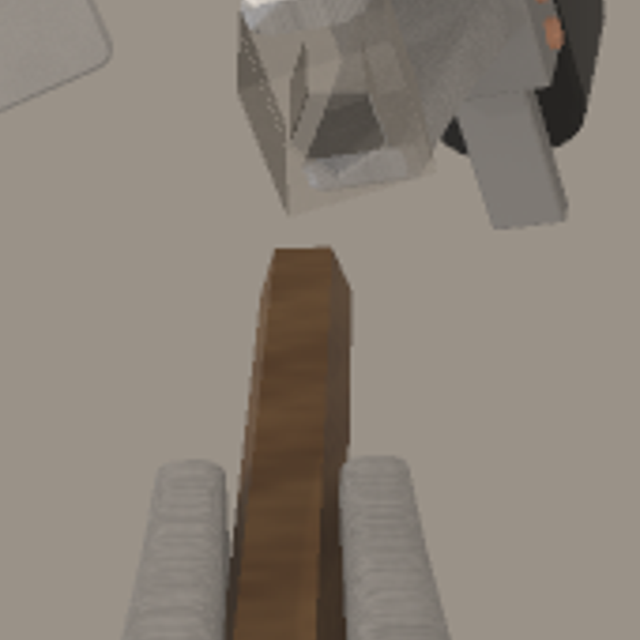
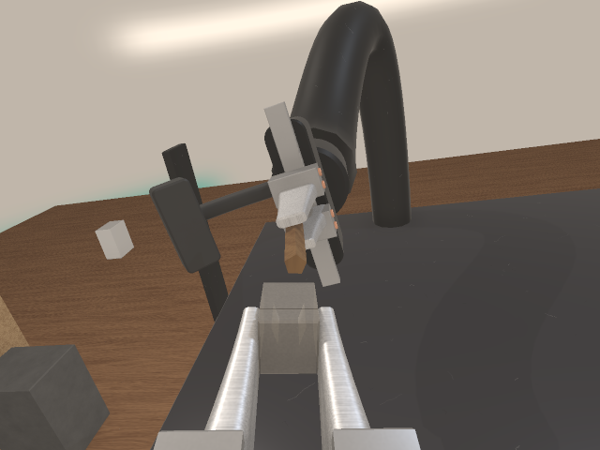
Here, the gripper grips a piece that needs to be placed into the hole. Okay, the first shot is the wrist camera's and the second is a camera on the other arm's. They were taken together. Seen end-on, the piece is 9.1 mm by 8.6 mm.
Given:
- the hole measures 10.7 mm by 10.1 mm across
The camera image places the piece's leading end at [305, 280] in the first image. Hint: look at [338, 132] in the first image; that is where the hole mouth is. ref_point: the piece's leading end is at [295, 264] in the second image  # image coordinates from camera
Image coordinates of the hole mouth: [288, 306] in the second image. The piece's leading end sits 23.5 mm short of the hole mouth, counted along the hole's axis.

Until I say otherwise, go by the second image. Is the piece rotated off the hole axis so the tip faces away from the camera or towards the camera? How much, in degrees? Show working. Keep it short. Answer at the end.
Tip at [295, 264]
30 mm back along its center line: [294, 236]
If it were straight, that would be at [294, 240]
The difference has a component of 3.8 px towards the camera
At about 1.94 px/mm, that's 3.8 / 1.94 = 2.0 mm
Its tail end leans asin(2.0 / 30) = 4° that way, so its tip points away from the camera
Answer: Away, 4°

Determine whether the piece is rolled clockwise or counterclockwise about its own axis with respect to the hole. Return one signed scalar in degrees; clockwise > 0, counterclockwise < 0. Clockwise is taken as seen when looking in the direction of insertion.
-3

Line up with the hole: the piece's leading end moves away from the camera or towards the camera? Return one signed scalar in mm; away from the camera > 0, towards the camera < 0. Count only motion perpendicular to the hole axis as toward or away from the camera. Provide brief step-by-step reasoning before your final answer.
The second image: tip at [295, 264], hole at [288, 306]
The first image: tip at [305, 280], hole at [338, 132]
Let g be the gap along the axis, d the offset away from the second image's camera, and s the offset to the right in the second image
s ≈ 2.7 mm
In the second image it looks 16.3 mm out along the axis: 0.5 g - 0.87 d + 0.02 s = 16.3
In the first image it looks -4.6 mm across the axis (right is positive): 0.98 d + 0.21 s = -4.6
Solving: g = 23.3 mm, d = -5.3 mm
Answer: 5.3
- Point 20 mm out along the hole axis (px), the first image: [346, 225]
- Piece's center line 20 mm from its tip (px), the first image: [296, 412]
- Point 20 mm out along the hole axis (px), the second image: [288, 280]
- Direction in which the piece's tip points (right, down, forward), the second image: [0.03, 0.36, -0.93]
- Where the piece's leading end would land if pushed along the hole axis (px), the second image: [296, 292]
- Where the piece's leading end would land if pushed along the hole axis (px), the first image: [300, 165]
